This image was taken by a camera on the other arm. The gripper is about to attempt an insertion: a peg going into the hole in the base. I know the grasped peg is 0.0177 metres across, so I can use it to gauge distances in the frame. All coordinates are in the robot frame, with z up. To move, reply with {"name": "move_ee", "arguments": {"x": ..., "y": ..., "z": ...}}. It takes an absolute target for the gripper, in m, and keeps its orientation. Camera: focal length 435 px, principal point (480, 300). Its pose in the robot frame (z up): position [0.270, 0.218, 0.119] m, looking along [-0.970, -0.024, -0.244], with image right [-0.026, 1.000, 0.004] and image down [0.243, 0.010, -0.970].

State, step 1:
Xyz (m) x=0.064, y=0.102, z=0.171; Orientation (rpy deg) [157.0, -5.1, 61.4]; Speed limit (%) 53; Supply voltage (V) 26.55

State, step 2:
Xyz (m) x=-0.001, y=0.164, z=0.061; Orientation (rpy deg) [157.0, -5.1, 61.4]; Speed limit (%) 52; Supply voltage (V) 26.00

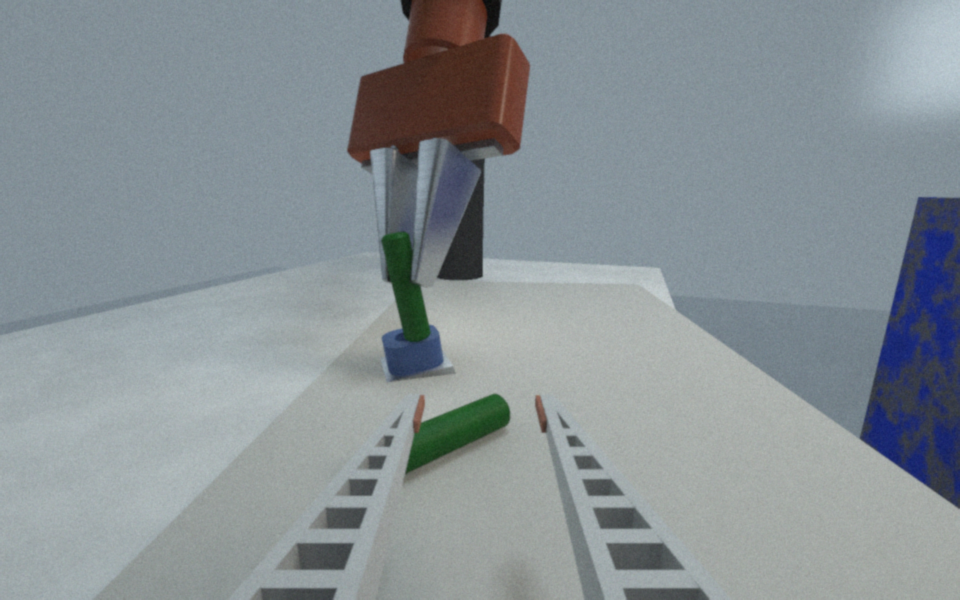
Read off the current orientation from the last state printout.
[157.0, -5.1, 61.4]
